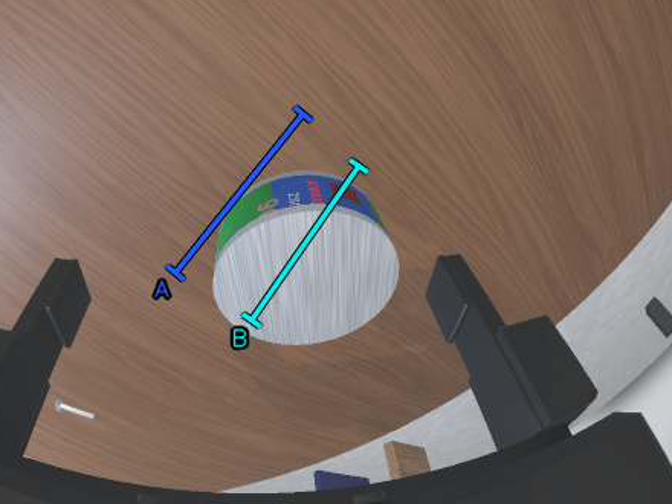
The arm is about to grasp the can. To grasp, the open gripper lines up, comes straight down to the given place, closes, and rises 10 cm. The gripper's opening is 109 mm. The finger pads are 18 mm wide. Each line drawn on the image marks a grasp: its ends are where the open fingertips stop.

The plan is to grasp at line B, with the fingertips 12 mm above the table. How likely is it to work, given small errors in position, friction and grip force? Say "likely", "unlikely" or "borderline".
likely
